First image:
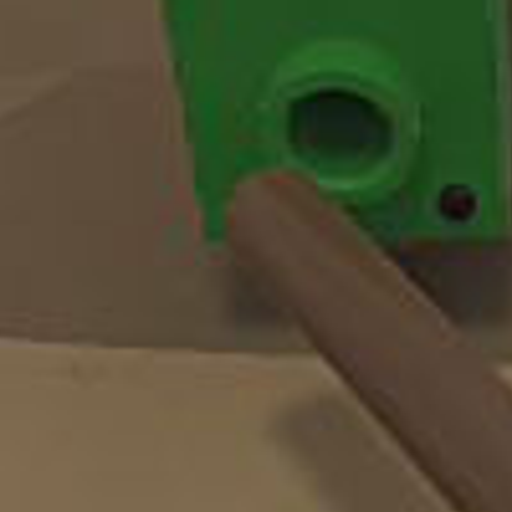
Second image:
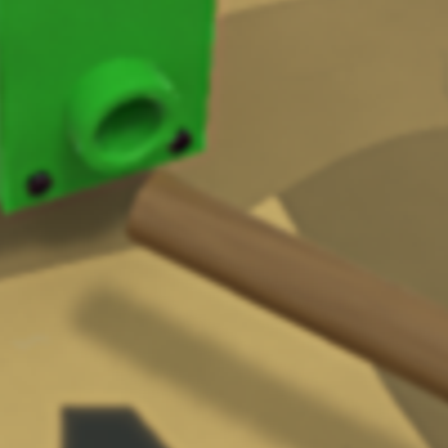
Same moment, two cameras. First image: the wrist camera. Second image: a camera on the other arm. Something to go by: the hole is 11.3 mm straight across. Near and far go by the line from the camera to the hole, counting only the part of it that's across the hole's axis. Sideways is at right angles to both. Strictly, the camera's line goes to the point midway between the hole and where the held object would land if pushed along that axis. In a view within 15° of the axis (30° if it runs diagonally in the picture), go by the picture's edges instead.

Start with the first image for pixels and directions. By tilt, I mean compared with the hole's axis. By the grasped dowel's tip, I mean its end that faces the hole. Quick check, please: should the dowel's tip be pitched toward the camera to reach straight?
Yes
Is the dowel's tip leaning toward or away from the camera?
It's leaning away from the camera.
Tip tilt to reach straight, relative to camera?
10.7° toward the camera.
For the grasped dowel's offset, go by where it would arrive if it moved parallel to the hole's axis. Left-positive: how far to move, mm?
-5 mm
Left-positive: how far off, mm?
5 mm
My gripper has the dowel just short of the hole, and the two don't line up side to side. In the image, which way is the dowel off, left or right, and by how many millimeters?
Left, 5 mm
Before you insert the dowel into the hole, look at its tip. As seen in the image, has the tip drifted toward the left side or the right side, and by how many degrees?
The left side, 29.9 degrees
